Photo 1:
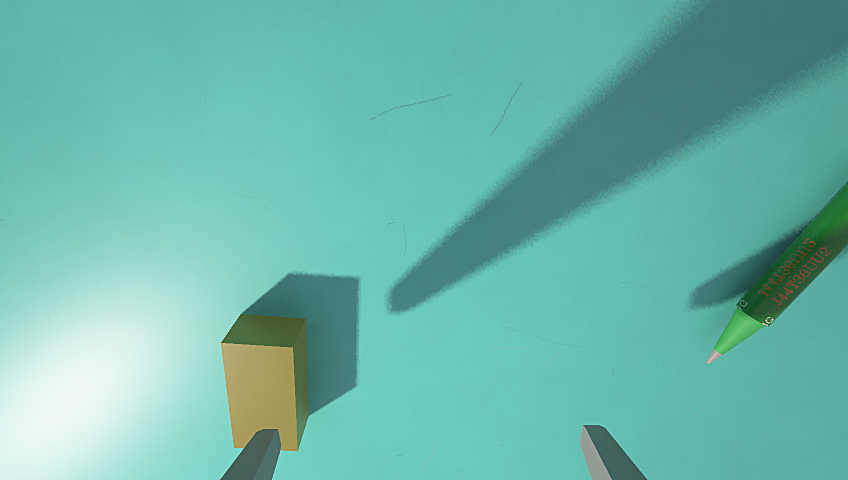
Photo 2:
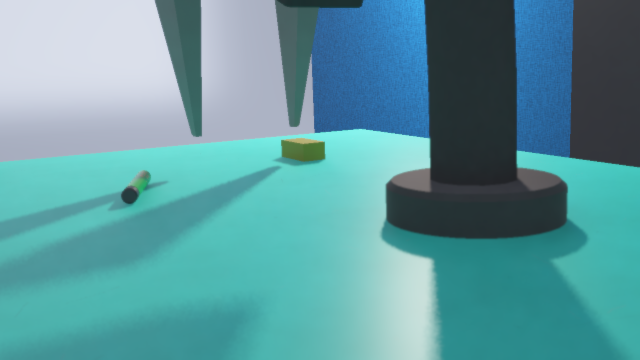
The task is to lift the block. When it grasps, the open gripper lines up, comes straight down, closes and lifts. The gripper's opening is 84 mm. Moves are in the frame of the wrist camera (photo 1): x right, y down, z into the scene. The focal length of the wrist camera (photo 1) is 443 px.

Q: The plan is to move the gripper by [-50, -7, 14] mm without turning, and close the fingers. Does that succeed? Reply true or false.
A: true
